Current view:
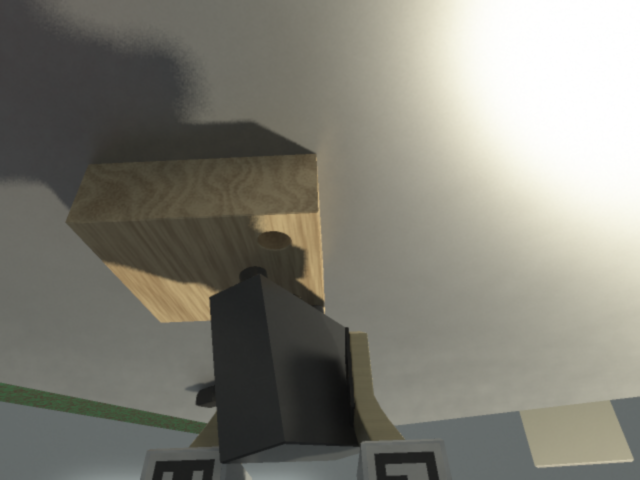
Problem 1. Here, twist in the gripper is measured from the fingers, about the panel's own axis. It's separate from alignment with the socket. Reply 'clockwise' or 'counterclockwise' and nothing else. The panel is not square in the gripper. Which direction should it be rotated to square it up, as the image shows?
clockwise
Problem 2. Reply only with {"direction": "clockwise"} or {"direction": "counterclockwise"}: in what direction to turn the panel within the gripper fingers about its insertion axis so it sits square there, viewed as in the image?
{"direction": "clockwise"}
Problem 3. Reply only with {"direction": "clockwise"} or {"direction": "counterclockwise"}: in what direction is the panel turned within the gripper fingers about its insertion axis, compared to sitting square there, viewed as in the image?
{"direction": "counterclockwise"}
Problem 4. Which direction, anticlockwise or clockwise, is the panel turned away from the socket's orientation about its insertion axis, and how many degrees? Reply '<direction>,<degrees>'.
anticlockwise,25
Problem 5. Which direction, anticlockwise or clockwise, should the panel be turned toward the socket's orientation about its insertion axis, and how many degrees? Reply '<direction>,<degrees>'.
clockwise,25
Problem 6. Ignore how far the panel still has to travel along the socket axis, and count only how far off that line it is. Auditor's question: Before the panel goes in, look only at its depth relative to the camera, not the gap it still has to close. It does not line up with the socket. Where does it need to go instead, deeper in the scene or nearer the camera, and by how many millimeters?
Nearer the camera, 7 mm
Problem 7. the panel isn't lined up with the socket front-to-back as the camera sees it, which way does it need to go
forward, toward the camera
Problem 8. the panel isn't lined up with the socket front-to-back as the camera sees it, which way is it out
back, away from the camera
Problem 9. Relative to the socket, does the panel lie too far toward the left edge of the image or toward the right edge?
It lies too far toward the right edge.
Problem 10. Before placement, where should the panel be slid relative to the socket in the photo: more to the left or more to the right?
It should be slid more to the left.
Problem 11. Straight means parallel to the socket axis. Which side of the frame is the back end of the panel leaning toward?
Right
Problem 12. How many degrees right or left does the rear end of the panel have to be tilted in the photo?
10° left.
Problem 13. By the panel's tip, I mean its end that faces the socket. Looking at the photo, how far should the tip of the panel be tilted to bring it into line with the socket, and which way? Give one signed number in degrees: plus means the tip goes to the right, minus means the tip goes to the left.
10°
